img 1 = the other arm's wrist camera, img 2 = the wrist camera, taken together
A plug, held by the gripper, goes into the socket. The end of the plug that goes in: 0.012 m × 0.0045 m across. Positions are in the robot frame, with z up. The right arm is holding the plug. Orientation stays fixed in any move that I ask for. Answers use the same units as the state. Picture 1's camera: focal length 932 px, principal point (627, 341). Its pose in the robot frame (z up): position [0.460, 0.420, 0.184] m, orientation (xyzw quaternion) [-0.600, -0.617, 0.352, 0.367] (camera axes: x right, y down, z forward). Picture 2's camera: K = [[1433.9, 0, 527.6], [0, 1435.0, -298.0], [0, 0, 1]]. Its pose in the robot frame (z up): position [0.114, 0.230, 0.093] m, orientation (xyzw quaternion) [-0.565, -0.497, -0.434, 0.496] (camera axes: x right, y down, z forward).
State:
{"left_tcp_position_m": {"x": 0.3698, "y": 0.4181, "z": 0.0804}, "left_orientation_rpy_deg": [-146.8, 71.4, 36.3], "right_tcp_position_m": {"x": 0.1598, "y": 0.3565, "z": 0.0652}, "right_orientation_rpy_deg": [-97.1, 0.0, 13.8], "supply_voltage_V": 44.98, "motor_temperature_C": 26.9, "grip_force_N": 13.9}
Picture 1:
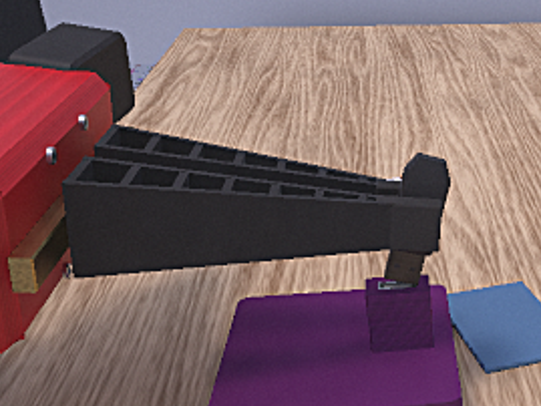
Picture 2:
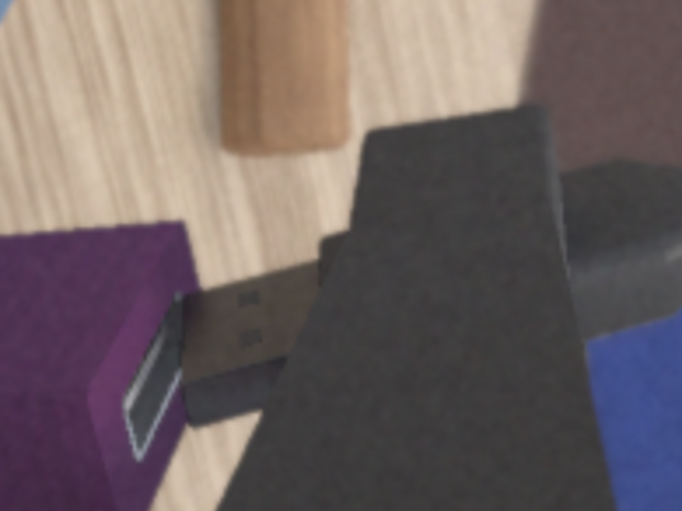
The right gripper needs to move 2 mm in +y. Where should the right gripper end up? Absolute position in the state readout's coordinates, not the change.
{"x": 0.1598, "y": 0.3585, "z": 0.0652}
